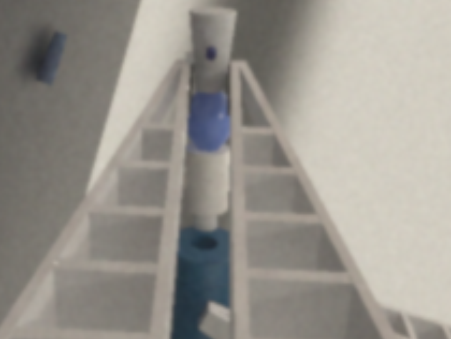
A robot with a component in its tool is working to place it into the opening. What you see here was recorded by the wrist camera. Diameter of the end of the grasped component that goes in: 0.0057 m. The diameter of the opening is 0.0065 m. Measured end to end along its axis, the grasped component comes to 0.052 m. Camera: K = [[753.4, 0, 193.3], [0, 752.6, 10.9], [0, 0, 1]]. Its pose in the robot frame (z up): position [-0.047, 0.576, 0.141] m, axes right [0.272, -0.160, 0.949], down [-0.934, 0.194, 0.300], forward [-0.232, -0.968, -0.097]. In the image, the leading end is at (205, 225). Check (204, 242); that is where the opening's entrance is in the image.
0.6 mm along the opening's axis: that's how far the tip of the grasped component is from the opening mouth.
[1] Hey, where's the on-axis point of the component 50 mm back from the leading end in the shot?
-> (212, 19)
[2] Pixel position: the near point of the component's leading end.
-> (204, 231)
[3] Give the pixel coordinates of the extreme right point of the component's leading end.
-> (216, 226)
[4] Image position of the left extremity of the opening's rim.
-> (190, 242)
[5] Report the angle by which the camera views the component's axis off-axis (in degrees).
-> 65°
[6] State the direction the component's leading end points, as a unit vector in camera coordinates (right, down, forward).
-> [-0.03, 0.99, 0.15]
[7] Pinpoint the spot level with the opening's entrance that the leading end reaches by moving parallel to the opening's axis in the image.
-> (205, 228)
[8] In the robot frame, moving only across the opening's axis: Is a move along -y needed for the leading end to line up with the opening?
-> no
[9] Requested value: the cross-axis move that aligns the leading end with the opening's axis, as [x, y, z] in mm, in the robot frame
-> [0.2, 6.8, 0.9]
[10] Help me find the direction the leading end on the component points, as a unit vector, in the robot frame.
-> [-0.97, 0.05, 0.25]
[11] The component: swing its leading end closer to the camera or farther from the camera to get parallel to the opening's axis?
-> farther
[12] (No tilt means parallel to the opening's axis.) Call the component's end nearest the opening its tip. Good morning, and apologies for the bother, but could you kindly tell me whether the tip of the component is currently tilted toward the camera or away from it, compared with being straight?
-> Toward
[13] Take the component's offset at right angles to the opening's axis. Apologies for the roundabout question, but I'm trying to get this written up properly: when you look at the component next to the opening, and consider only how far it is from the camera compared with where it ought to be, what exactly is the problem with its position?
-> It's too far from the camera
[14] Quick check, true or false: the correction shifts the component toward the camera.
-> True
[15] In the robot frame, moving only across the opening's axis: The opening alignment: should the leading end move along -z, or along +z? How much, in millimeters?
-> +z, 0.9 mm
